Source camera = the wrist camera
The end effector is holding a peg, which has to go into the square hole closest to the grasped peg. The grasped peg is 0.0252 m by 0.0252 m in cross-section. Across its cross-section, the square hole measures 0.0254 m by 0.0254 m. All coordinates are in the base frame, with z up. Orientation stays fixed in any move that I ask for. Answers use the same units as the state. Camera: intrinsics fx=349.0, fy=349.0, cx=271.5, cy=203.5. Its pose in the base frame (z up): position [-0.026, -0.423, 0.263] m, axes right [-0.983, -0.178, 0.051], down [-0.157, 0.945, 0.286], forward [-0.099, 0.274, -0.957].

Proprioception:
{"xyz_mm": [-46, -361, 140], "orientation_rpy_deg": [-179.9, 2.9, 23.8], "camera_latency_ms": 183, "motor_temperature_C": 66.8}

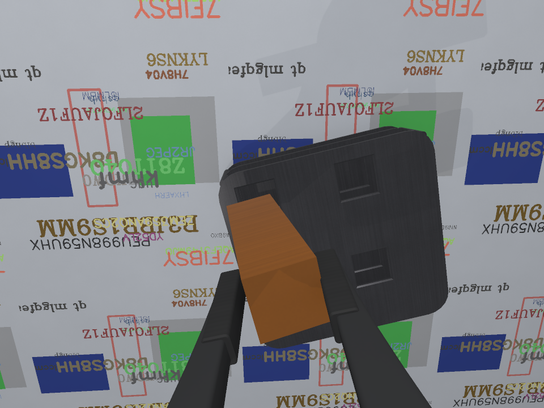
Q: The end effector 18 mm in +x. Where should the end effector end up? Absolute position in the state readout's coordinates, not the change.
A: [-28, -361, 140]
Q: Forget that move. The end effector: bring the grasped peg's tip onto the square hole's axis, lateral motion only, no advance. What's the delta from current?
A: [-3, -2, 0]
